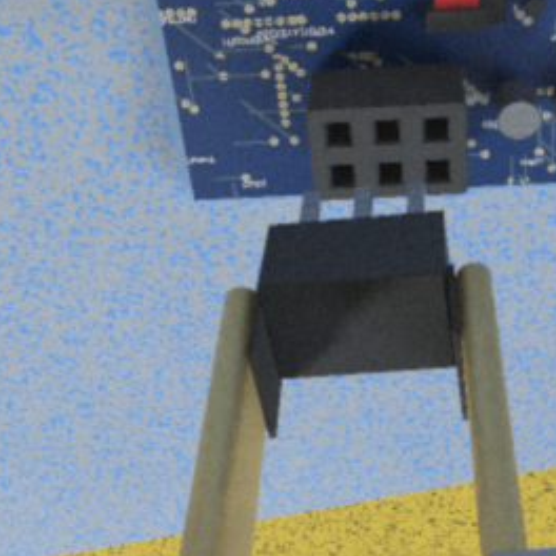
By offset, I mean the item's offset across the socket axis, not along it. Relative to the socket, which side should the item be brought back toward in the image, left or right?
Right
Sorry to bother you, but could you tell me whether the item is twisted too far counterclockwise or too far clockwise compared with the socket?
Counterclockwise
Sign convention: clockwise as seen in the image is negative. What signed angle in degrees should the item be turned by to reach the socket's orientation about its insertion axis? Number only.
-4
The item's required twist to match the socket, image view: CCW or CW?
CW
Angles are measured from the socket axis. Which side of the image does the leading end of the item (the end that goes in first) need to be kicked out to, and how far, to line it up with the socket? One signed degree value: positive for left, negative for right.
2°
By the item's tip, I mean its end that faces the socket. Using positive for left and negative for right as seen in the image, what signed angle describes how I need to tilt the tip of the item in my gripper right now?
2°
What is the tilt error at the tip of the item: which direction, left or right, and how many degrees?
Right, 2°
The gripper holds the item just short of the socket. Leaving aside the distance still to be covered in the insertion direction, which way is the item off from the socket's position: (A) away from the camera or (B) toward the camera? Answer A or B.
A
